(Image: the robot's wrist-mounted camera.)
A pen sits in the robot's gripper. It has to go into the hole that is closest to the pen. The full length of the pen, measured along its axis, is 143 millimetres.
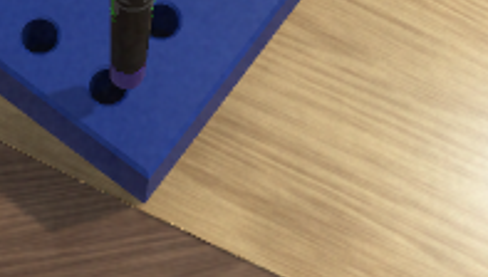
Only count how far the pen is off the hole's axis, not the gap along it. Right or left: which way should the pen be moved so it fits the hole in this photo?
left
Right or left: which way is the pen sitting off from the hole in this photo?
right
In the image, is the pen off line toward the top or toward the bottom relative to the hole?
Toward the bottom
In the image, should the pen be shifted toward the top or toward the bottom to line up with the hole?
Toward the top
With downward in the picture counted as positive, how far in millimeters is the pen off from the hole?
+1.2 mm
